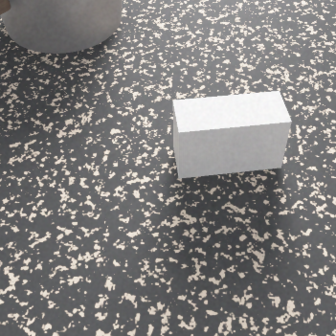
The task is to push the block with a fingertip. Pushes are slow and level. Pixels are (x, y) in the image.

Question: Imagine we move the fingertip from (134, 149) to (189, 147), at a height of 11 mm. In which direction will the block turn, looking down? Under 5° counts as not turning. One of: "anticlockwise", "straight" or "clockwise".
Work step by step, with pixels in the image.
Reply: In the image, it goes mostly right.
The center of mass is at (228, 135). Projected to the push's height, it's at (227, 146).
The push's line passes through the center of mass.
Pushing right, through the center of mass, slides it with almost no turn.
Answer: straight
